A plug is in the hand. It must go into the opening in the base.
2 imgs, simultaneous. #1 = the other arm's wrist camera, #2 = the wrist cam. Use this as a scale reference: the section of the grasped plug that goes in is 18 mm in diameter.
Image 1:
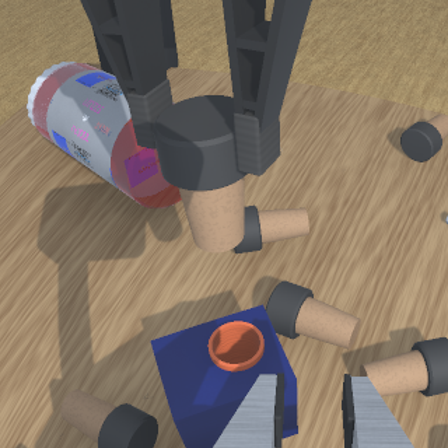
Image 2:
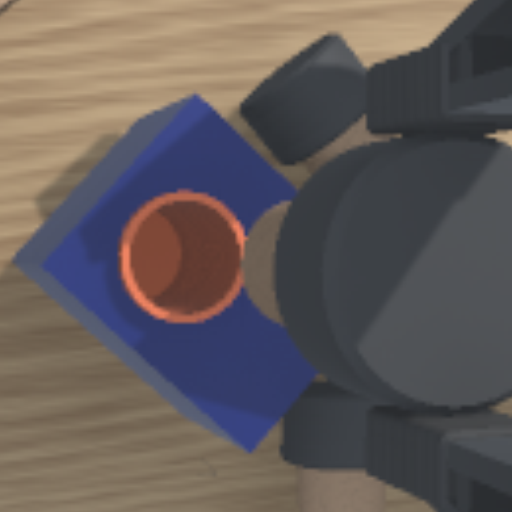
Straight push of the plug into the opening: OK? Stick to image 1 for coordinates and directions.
Yes. It's lined up and straight, so push it straight in.
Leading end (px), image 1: (218, 234)
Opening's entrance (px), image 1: (235, 343)
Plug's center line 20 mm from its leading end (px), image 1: (211, 182)
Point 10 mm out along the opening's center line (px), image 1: (233, 327)
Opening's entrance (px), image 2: (185, 257)
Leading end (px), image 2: (302, 263)
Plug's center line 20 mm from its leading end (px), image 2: (368, 268)
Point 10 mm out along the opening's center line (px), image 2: (201, 258)
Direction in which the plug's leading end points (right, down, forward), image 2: [-0.30, 0.00, 0.96]
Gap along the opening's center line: 56.0 mm
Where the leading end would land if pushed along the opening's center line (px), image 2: (185, 256)
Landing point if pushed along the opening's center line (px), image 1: (236, 343)
